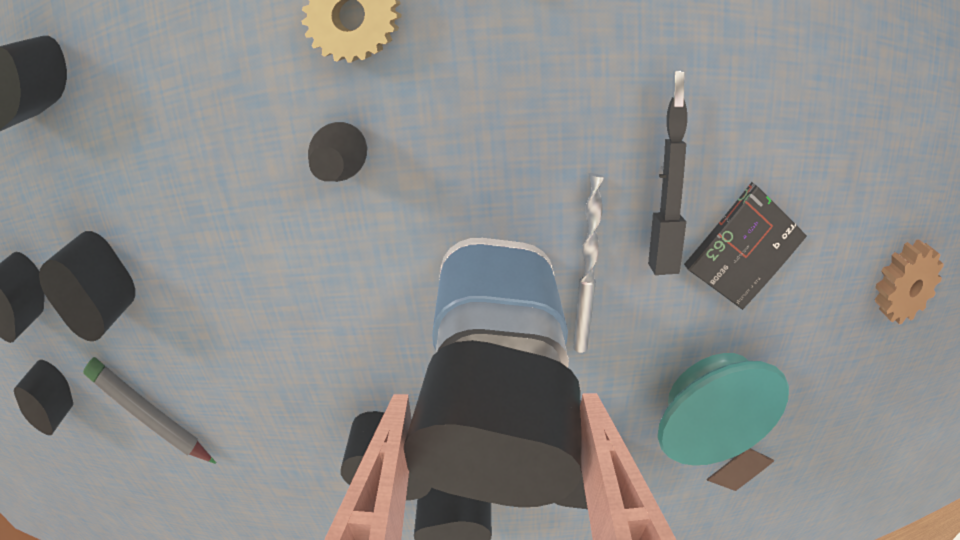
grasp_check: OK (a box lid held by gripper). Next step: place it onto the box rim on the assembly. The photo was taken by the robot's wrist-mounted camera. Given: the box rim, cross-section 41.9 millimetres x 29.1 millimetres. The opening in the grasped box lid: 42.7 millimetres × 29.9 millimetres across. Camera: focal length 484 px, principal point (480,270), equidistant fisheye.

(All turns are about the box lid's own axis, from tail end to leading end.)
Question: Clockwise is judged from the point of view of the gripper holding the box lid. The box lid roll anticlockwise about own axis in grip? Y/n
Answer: no
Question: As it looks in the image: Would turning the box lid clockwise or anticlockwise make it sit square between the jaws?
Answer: anticlockwise
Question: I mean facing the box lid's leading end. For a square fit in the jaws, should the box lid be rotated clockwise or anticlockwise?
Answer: clockwise
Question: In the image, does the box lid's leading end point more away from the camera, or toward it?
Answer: away
